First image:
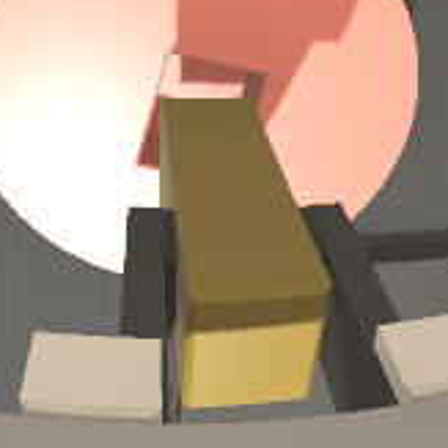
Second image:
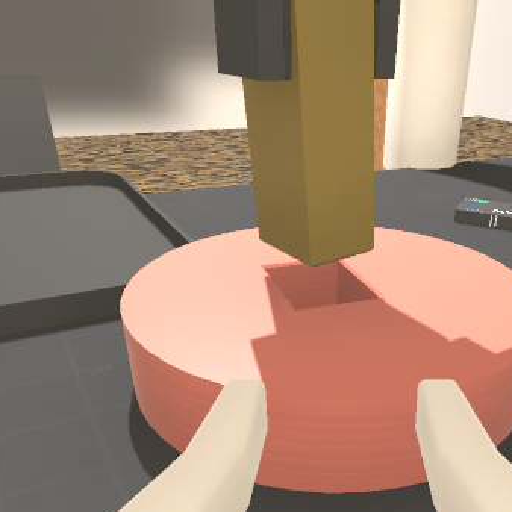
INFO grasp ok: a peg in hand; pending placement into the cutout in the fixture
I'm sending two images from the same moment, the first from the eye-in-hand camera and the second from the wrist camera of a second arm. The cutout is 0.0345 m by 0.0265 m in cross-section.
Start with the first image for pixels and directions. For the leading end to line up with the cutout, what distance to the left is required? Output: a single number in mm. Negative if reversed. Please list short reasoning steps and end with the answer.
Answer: Leading end at (203,147), cutout at (201,121)
Gap along the axis ≈ 10.0 mm
Pushed straight in, it lands at (201,130)
Its miss has a component of 1.5 px to the left
Scale that way ≈ 3.75 px/mm
Offset = 1.5 / 3.75 = 0.4 mm
So: -0.4

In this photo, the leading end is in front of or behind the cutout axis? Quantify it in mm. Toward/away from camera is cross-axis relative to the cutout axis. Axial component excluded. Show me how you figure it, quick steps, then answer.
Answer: The first image: leading end at (203,147), cutout at (201,121)
The second image: leading end at (315,247), cutout at (319,280)
Let g be the gap along the axis, d the offset away from the first image's camera, and s the offset to the right in the first image
s ≈ -0.4 mm
In the first image it looks 6.8 mm out along the axis: 0.44 g + 0.9 d = 6.8
In the second image it looks 10.1 mm out along the axis: 0.92 g + 0.28 d - 0.26 s = 10.1
Solving: g = 10.1 mm, d = 2.6 mm
So: Behind, 2.6 mm

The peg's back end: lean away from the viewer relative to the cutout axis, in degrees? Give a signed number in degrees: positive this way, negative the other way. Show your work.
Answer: If it were straight, the peg would be seen about 28° from end-on
It's seen about 31° from end-on
Its back end leans 31 - 28 = 3° away from the viewer, so its leading end points toward the viewer
So: 3

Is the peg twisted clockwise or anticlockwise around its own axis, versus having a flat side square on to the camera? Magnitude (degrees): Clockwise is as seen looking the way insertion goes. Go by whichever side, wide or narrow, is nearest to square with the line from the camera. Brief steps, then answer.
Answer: Across its leading end, its midline runs from (164,147) to (242,146)
Square to the camera, that would run from (165,154) to (241,138)
So it's rolled about 13° clockwise
So: Clockwise, 13°

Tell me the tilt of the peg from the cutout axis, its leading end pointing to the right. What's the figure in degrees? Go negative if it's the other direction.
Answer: -2

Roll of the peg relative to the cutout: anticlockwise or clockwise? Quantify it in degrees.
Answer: Anticlockwise, 13°

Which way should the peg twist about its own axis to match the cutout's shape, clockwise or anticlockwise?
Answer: Clockwise
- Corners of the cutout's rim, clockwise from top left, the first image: (169,54), (266,75), (231,182), (137,163)
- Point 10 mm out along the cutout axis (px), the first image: (203,137)
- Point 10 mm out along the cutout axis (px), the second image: (320,250)
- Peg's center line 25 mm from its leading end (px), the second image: (310,162)
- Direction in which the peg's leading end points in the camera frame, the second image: [0.03, 0.86, 0.51]
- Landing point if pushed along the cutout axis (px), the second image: (314,277)

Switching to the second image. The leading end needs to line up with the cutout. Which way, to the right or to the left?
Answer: Right

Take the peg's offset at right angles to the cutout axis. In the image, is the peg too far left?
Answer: Yes
